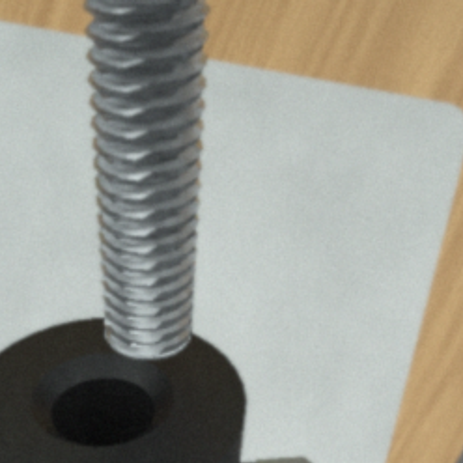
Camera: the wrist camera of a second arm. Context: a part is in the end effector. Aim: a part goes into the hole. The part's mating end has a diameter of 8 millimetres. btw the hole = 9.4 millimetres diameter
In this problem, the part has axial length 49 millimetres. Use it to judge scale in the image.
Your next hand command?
Swing the part's tail end 3 degrees to the far side, pivoting on its tip. Shift the part 4.5 mm left and 4.9 mm to the near side. Then push it straight in.
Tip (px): (148, 334)
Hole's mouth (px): (101, 396)
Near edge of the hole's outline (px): (101, 432)
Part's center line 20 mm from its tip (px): (147, 102)
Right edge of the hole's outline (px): (154, 393)
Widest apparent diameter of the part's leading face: 85 px
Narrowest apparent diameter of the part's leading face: 53 px
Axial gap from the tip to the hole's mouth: 2.9 mm
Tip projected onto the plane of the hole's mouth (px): (149, 360)
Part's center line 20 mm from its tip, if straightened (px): (144, 96)
